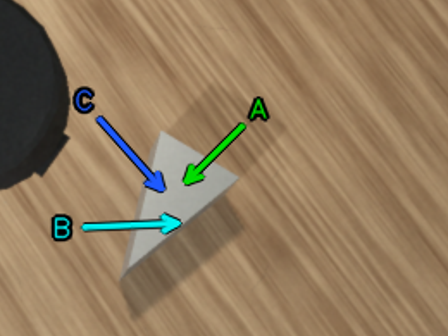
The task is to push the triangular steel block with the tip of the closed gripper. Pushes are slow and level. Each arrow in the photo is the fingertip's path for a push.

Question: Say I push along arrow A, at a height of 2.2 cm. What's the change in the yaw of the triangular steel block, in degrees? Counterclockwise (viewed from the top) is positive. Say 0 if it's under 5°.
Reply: 0
